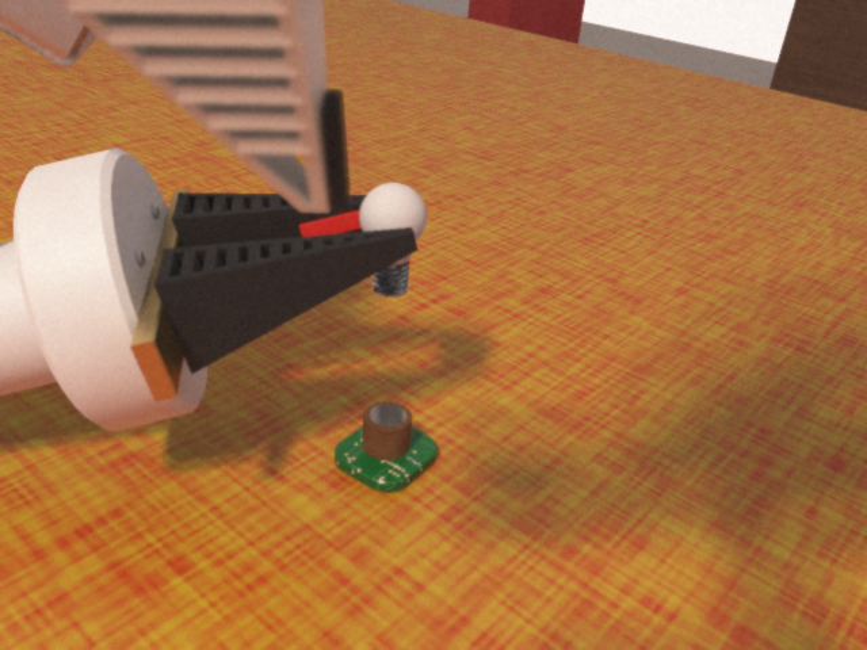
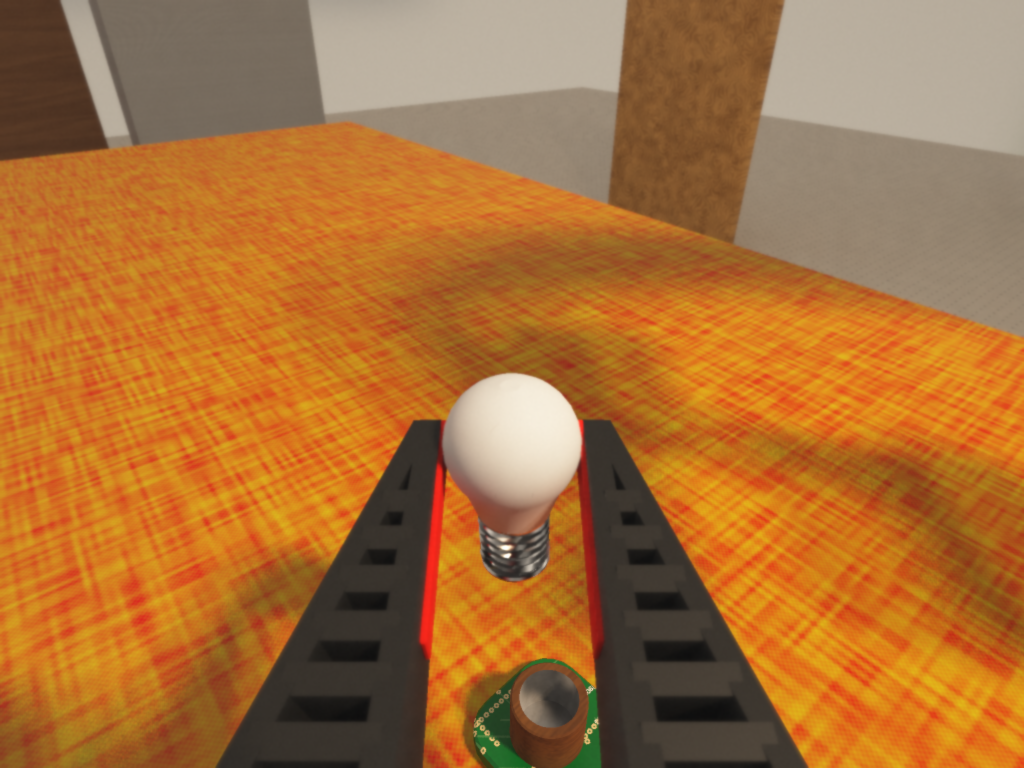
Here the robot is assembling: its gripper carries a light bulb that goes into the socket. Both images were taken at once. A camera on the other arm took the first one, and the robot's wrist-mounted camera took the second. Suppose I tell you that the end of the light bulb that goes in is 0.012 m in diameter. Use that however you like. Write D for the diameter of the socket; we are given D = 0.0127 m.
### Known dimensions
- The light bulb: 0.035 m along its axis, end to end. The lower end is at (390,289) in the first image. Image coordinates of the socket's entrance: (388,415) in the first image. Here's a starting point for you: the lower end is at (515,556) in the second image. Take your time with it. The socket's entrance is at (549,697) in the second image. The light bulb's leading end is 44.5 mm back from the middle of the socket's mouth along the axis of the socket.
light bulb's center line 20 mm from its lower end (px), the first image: (392,232)
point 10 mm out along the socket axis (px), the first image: (389,391)
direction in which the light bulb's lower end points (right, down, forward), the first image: [-0.06, 0.88, 0.48]
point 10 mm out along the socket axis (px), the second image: (551,669)
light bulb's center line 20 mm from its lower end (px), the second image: (512,468)
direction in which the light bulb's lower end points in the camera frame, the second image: [0.02, 0.83, 0.55]
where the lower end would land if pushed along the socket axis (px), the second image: (512,701)
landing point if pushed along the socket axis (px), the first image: (382,401)
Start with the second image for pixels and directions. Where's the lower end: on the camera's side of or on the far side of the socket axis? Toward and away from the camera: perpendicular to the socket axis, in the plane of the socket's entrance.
camera's side
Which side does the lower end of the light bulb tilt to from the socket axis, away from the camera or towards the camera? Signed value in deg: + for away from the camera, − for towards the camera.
1
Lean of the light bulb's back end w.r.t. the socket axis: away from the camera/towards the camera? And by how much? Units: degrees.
1° towards
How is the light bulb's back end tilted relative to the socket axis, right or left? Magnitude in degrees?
2° left
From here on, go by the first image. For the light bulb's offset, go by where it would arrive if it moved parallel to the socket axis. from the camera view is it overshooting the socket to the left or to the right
to the left
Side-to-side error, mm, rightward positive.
-2.1 mm
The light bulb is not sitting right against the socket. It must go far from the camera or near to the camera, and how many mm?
Near to the camera, by 7.6 mm.
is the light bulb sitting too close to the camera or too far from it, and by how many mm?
too far from the camera, 7.6 mm
